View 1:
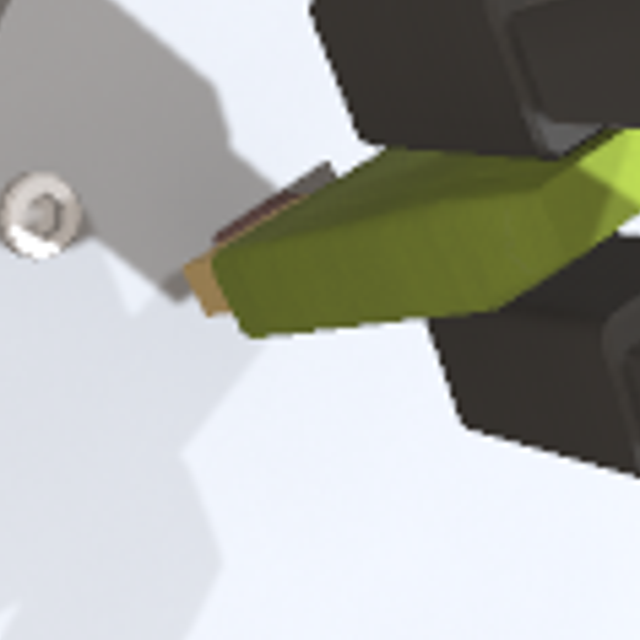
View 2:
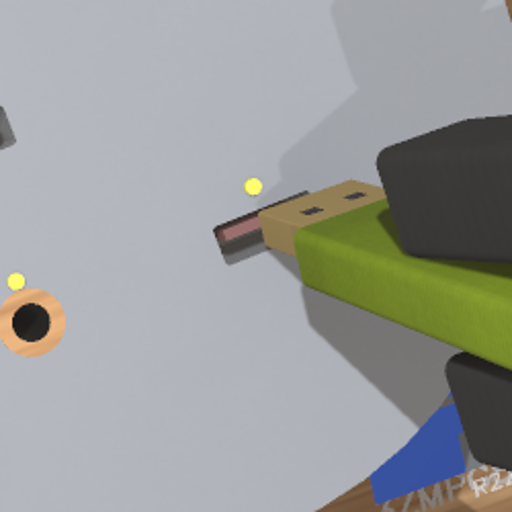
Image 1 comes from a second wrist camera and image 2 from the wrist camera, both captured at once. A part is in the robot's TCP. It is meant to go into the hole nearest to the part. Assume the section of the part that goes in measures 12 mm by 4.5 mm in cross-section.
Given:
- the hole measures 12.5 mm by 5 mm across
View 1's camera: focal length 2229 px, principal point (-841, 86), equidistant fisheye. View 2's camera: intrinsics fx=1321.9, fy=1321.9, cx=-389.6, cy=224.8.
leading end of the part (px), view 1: (252, 256)
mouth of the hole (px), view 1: (282, 224)
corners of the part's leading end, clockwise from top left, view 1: (179, 267), (298, 196), (323, 246), (204, 318)
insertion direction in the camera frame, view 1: [-0.03, -0.01, 1.00]
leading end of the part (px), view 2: (308, 212)
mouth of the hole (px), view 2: (267, 228)
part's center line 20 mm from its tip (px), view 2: (422, 248)
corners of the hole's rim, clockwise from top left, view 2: (211, 227), (308, 189), (323, 228), (226, 266)
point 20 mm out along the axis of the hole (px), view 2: (365, 232)
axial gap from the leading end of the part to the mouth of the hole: 1.6 mm
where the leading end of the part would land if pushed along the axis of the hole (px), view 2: (300, 212)
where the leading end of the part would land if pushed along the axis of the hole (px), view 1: (242, 255)
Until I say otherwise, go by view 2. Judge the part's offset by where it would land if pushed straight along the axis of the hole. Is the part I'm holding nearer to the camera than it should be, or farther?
It's farther than it should be.
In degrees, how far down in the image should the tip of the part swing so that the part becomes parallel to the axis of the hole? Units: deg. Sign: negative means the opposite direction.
10
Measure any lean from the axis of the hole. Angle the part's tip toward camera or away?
away
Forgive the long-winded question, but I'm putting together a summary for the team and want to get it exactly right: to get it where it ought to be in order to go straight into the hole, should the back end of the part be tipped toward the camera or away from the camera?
Toward
